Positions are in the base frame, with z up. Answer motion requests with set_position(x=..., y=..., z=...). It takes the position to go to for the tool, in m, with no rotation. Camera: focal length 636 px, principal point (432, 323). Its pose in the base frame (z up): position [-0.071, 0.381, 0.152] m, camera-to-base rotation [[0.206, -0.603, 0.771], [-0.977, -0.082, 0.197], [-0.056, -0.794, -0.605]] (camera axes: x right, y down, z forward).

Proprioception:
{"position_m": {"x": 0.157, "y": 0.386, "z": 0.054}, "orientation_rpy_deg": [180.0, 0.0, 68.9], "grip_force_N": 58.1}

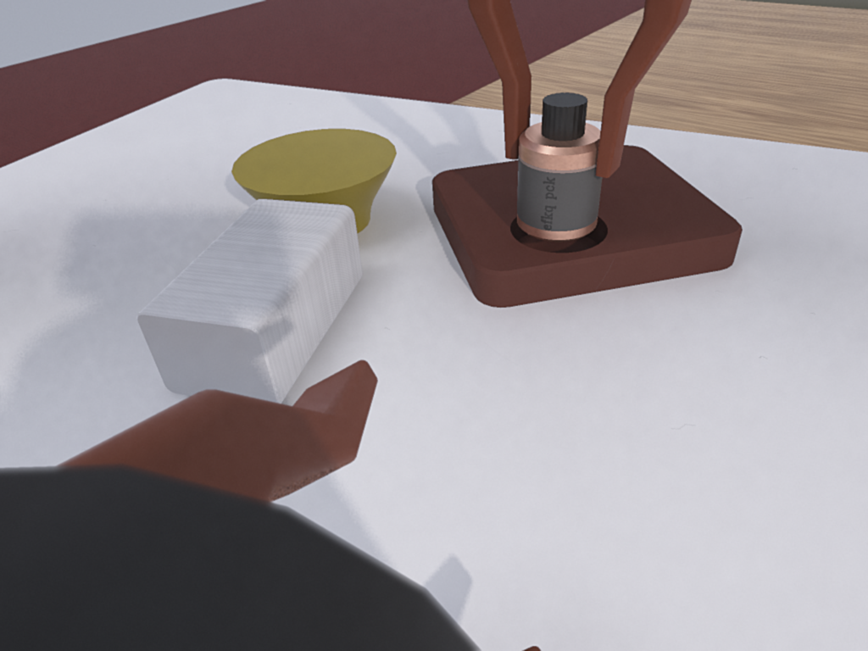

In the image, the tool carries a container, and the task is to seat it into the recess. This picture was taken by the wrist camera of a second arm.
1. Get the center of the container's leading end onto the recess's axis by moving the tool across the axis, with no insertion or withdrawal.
set_position(x=0.160, y=0.385, z=0.054)
